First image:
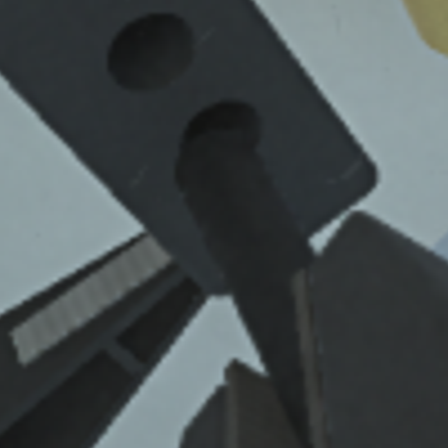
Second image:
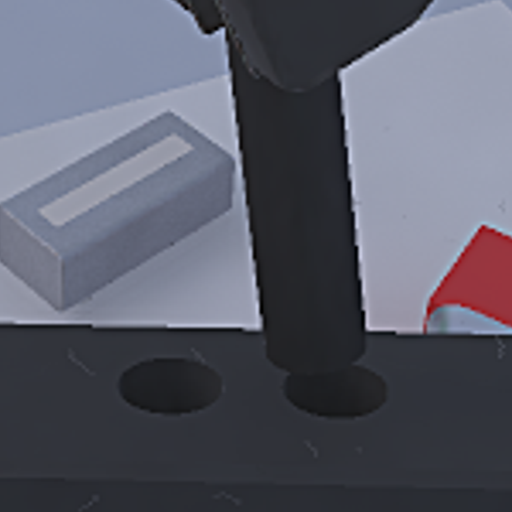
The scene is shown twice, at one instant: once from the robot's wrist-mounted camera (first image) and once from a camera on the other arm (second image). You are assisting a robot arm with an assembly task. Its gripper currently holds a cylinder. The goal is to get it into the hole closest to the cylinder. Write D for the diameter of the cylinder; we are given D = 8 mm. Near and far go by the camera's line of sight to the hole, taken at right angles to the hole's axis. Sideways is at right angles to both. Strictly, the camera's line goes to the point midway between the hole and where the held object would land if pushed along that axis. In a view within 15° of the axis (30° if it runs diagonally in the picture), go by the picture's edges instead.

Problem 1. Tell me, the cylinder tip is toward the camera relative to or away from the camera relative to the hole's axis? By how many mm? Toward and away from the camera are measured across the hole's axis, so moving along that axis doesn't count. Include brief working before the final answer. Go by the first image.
The first image: tip at (216, 166), hole at (221, 137)
The second image: tip at (315, 345), hole at (335, 389)
Let g be the gap along the axis, d the offset away from the first image's camera, and s the offset to the right in the first image
s ≈ -1.8 mm
In the first image it looks 2.0 mm out along the axis: 0.67 g + 0.74 d + 0.01 s = 2.0
In the second image it looks -1.6 mm across the axis (right is positive): 1.0 d + 0.03 s = -1.6
Solving: g = 4.7 mm, d = -1.5 mm
Final answer: Toward, 1.5 mm
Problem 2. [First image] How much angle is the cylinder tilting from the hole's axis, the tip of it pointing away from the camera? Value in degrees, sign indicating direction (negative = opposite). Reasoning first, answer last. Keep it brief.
If it were straight, the cylinder would be seen about 43° from end-on
It's seen about 35° from end-on
Its back end leans 43 - 35 = 8° toward the camera, so its tip points away from the camera
Final answer: 8
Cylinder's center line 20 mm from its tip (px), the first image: (282, 293)
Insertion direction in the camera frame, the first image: [-0.34, -0.47, 0.81]
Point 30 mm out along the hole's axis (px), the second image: (349, 31)
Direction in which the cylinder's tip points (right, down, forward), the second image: [0.12, 0.94, 0.32]
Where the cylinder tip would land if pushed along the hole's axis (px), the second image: (314, 400)
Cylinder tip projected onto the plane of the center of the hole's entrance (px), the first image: (198, 137)
